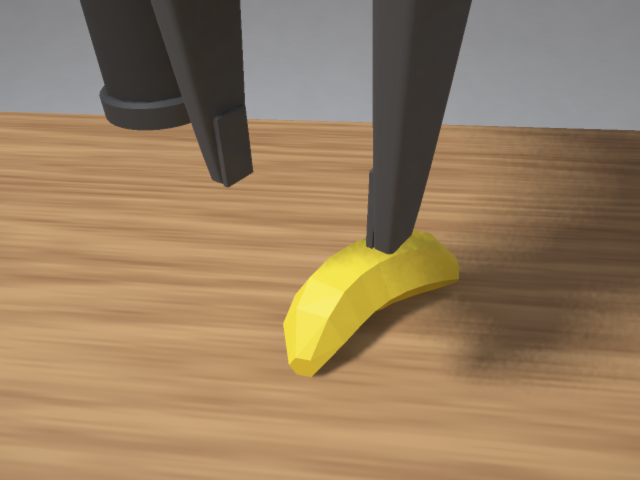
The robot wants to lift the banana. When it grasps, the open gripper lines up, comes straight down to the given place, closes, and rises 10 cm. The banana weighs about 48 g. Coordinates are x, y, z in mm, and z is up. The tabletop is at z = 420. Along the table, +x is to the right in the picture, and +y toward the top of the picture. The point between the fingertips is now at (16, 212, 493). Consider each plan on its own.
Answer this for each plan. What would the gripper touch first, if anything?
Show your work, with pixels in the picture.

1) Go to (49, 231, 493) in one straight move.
Path of the gripper's tip: (303, 206) to (402, 174)
Height above the table: 73 mm to 73 mm
Nothing is in the way.
Answer: Nothing

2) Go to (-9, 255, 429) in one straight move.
Path of the gripper's tip: (303, 206) to (257, 269)
Height above the table: 73 mm to 9 mm
After 58 mm, a finger hits the banana at (330, 273).
Answer: The banana

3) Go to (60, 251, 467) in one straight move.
Path of the gripper's tip: (303, 206) to (417, 203)
Height above the table: 73 mm to 47 mm
Nothing is in the way.
Answer: Nothing
